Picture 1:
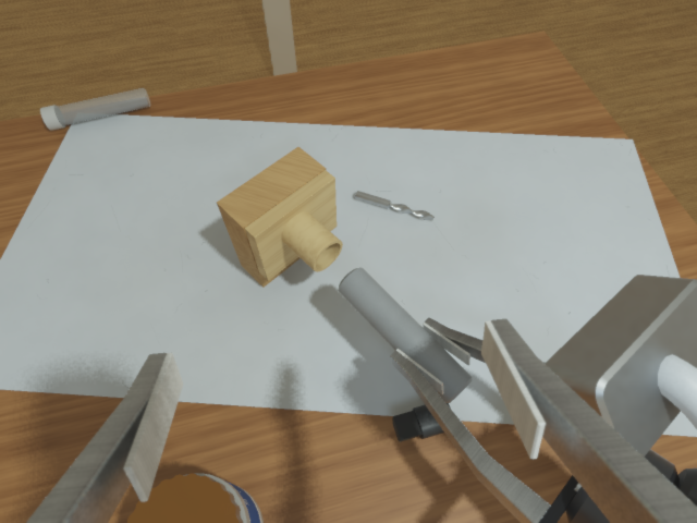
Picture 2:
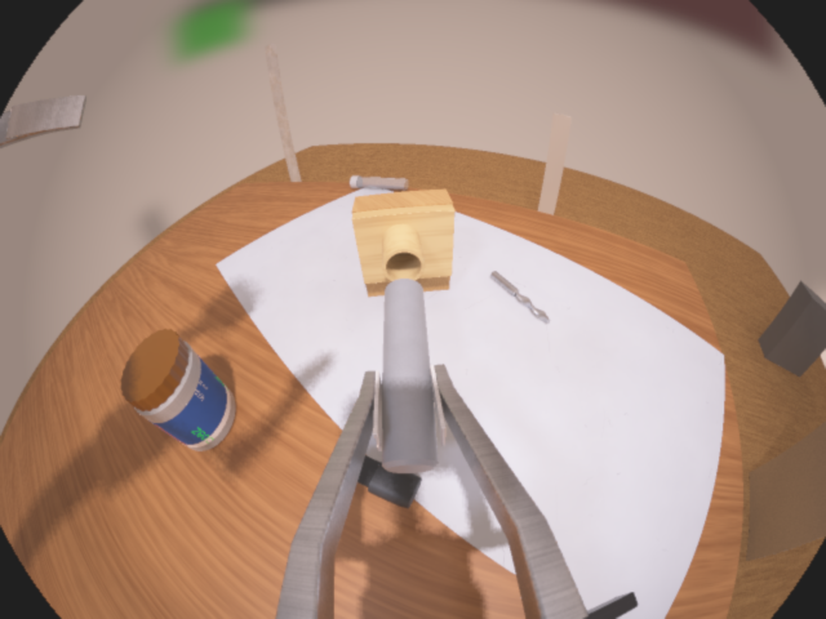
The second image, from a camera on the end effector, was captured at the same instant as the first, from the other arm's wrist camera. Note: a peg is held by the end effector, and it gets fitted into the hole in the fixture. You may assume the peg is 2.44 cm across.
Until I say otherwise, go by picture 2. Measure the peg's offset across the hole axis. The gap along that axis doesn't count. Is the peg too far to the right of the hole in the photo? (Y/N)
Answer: N
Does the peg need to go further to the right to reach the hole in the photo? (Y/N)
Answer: Y
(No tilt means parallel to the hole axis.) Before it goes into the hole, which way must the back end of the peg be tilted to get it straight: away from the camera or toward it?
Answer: The back end must be tilted 3° toward the camera.
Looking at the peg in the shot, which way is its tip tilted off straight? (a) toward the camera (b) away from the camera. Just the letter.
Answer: a
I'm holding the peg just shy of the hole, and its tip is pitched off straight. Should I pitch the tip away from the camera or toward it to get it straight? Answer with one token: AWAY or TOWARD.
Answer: AWAY
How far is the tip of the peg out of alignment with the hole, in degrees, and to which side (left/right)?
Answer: 3 degrees, right
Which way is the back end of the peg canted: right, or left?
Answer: It's canted left.
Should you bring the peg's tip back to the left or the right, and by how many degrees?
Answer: The left, 3°
